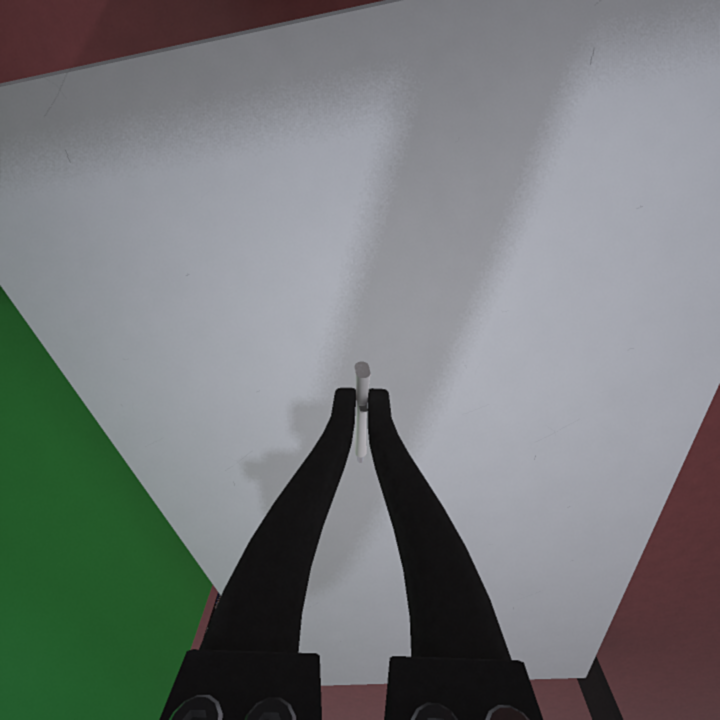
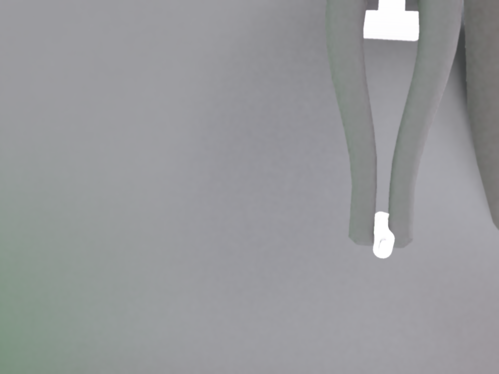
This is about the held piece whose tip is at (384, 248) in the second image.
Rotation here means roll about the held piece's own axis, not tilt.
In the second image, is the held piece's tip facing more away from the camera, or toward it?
Toward
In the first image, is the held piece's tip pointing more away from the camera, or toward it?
Away
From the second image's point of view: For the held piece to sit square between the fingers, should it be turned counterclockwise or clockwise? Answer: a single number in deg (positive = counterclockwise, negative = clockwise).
10
